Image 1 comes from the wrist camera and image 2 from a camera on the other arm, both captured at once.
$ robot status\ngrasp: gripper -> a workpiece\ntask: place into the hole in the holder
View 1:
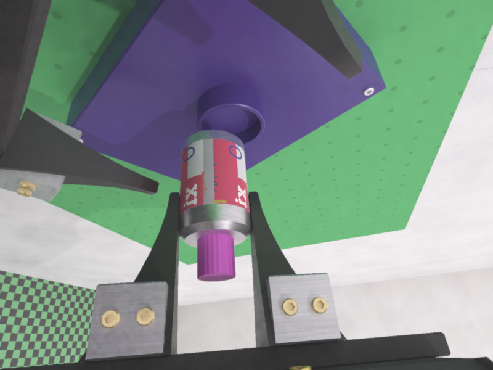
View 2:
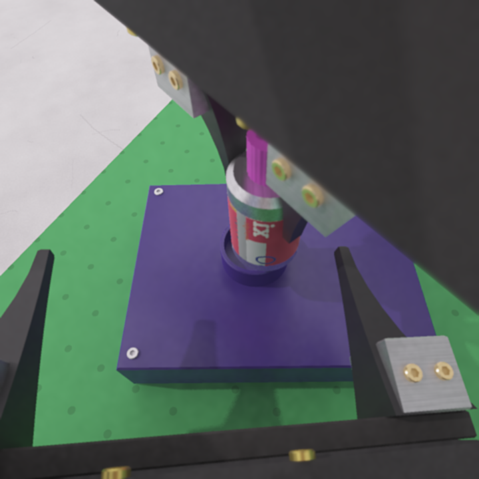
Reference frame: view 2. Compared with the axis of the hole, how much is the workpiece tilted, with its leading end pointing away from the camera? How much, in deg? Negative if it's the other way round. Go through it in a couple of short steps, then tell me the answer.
If it were straight, the workpiece would be seen about 32° from end-on
It's seen about 32° from end-on
Its rear end leans 32 - 32 = 0°
=> 0
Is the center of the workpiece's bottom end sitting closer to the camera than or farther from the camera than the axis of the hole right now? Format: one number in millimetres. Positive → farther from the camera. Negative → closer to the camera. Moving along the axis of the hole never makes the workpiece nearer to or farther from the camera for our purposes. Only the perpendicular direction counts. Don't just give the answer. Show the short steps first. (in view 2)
View 2: leading end at [264, 244], hole at [254, 243]
View 1: leading end at [212, 145], hole at [231, 128]
Let g be the gap along the axis, d the offset away from view 2's camera, and s the offset to the right in view 2
s ≈ 3.7 mm
In view 2 it looks -0.6 mm out along the axis: 0.54 g + 0.84 d - 0.02 s = -0.6
In view 1 it looks 6.0 mm out along the axis: 0.78 g + 0.47 d + 0.42 s = 6.0
Solving: g = 9.9 mm, d = -7.0 mm
=> -7.0
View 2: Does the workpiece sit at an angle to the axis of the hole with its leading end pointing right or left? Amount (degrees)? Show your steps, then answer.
Leading end at [264, 244]
30 mm back along its center line: [267, 189]
If it were straight, that would be at [267, 189]
The difference has a component of 0.0 px right
At about 3.48 px/mm, that's 0.0 / 3.48 = 0.0 mm
Its rear end leans asin(0.0 / 30) = 0° that way
=> 0 degrees
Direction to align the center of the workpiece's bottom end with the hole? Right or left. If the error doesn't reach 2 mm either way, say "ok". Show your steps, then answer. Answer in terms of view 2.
Leading end at [264, 244], hole at [254, 243]
Gap along the axis ≈ 9.9 mm
Pushed straight in, it lands at [264, 258]
Its miss has a component of 9.6 px right
Scale that way ≈ 2.58 px/mm
Offset = 9.6 / 2.58 = 3.7 mm
=> Left
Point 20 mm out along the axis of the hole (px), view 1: [234, 170]
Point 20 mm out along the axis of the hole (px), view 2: [255, 211]
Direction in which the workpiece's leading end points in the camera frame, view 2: [0.03, 0.55, 0.84]
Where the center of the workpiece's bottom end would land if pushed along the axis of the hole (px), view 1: [212, 125]
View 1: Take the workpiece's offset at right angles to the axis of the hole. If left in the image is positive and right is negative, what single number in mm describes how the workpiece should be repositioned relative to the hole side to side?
-7.5 mm
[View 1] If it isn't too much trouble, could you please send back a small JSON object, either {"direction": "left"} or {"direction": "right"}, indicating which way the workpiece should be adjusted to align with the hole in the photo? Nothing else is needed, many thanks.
{"direction": "right"}
